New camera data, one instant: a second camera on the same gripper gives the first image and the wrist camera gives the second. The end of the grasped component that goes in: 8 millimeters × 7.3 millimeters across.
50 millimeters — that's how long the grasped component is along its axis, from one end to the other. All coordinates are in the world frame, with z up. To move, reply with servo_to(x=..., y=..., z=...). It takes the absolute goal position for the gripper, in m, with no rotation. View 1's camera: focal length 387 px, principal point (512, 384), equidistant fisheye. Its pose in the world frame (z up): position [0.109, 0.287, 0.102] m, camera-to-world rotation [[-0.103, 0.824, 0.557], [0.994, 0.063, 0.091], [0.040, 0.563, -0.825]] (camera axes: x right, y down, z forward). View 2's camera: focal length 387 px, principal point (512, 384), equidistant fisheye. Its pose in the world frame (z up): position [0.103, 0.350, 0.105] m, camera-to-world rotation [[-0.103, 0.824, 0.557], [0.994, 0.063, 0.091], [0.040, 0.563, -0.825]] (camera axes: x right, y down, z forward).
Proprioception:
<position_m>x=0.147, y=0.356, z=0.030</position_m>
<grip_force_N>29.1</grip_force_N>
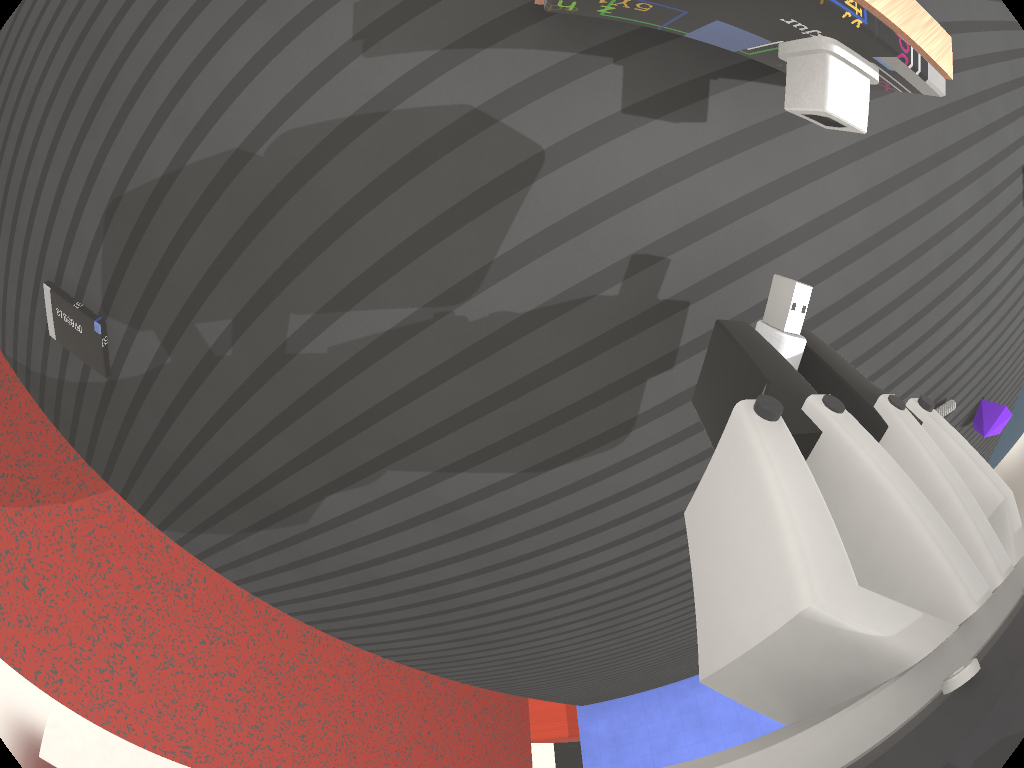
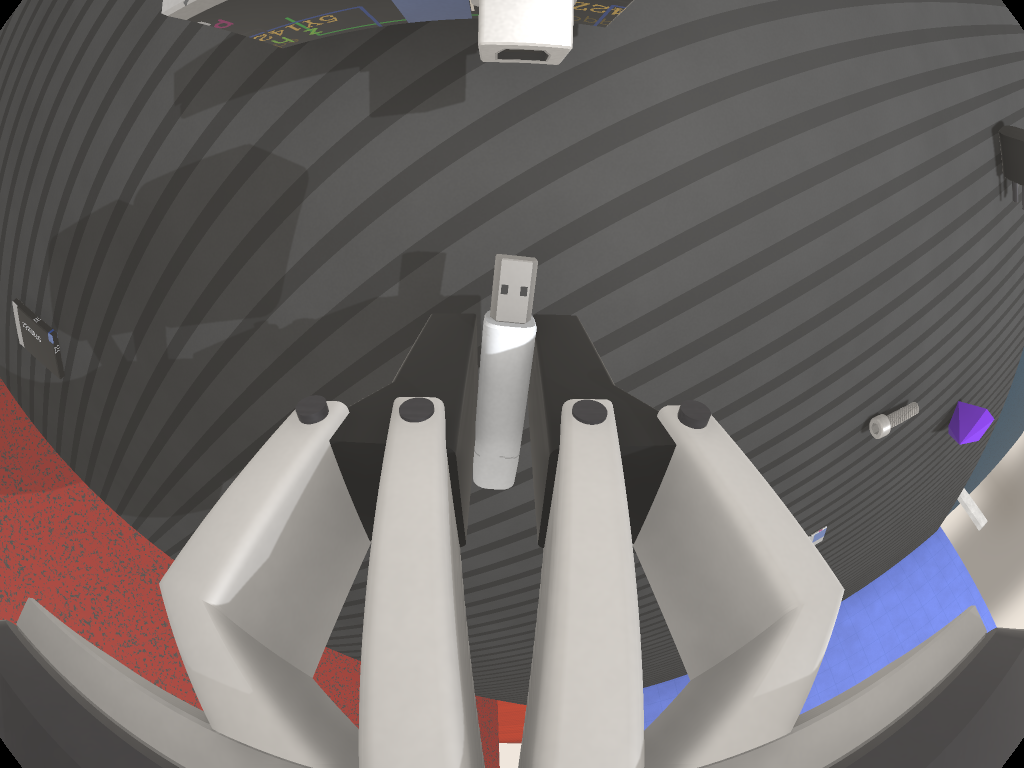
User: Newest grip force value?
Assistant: 29.1 N
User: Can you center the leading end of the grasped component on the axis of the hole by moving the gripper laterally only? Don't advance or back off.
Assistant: servo_to(x=0.147, y=0.356, z=0.030)
